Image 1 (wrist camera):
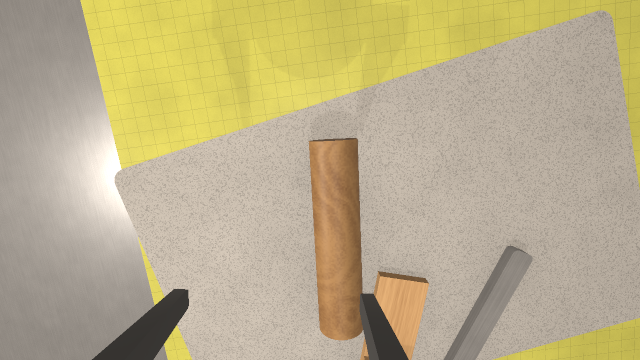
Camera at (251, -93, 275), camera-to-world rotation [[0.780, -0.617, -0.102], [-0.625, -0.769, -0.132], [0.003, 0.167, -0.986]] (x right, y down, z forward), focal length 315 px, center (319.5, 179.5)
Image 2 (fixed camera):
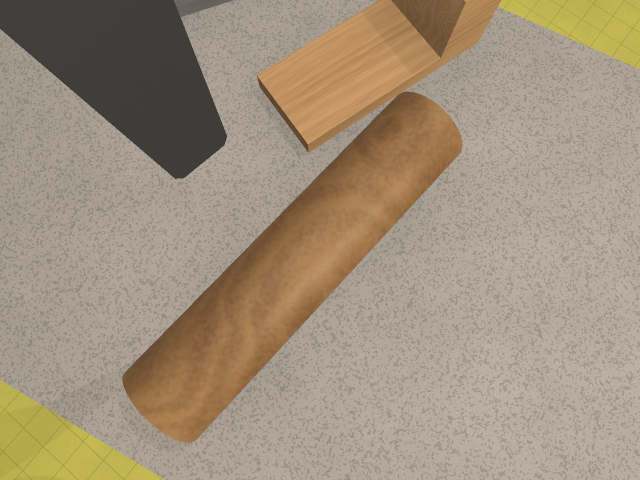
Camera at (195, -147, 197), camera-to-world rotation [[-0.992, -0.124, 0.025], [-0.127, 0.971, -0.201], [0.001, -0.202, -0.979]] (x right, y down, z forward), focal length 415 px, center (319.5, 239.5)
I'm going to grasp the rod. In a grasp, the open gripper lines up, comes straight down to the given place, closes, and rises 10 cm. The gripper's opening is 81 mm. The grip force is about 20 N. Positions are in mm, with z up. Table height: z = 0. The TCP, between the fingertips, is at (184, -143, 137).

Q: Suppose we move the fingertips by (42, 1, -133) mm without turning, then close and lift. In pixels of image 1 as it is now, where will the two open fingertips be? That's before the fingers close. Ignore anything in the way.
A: (285, 187) and (377, 189)

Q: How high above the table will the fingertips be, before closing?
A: 4 mm

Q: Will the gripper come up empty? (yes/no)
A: no

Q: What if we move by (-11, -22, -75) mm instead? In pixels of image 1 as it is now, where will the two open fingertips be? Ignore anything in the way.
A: (240, 272) and (353, 274)

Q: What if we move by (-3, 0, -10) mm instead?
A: (191, 290) and (352, 294)

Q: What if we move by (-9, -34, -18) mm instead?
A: (232, 335) and (380, 338)

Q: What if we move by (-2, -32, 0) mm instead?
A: (230, 347) and (396, 351)

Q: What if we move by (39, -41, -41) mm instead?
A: (309, 273) and (442, 276)

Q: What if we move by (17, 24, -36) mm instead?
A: (208, 216) and (349, 220)
